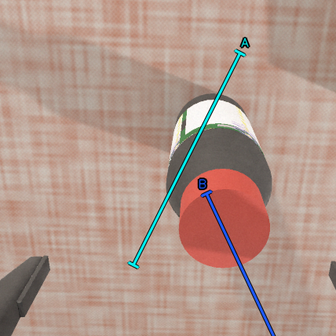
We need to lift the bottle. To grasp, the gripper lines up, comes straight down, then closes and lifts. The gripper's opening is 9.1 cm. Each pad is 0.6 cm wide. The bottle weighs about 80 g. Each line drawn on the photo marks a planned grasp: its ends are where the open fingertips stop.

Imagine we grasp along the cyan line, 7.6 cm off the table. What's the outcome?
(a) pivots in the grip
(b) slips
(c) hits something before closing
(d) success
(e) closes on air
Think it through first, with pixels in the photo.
Open fingertips: (133, 265) and (240, 52)
Way in: clear.
The fingers overlap it by 2.8 cm from their tips.
They meet a corner or a slope.
That's too steep for friction to hold.
Answer: b
